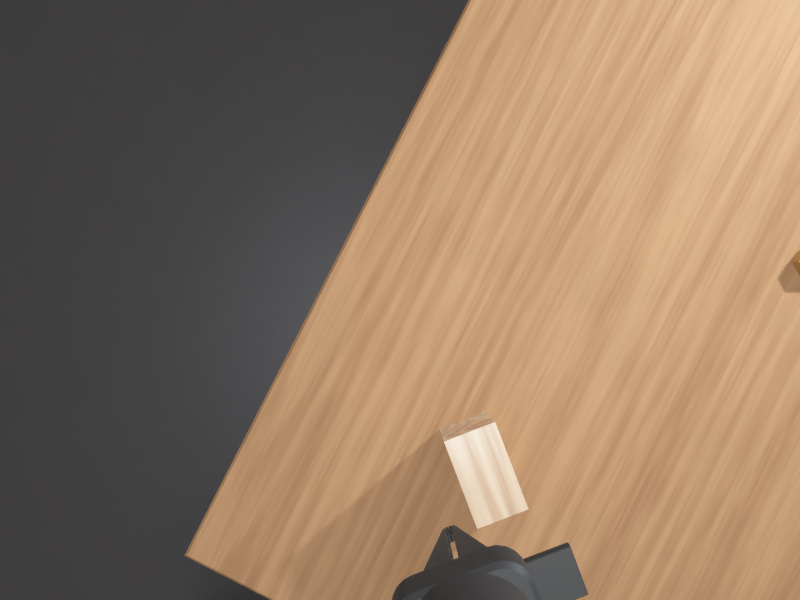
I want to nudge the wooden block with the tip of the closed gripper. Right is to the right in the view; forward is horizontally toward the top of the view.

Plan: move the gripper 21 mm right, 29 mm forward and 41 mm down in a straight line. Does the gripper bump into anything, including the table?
Yes.
